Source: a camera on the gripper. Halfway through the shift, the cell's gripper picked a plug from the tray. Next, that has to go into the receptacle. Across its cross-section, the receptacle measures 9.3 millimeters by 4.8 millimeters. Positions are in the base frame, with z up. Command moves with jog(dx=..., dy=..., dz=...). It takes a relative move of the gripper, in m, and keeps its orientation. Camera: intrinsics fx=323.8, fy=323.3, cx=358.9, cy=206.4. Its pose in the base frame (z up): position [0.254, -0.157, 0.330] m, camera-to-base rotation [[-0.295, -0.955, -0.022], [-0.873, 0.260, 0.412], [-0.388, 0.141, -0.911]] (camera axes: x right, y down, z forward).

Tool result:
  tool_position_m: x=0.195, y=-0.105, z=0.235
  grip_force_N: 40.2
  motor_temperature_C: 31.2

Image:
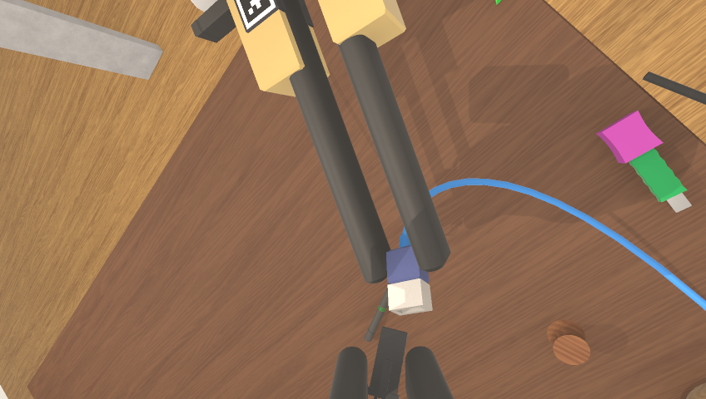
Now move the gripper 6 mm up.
jog(dx=0.000, dy=0.000, dz=0.006)
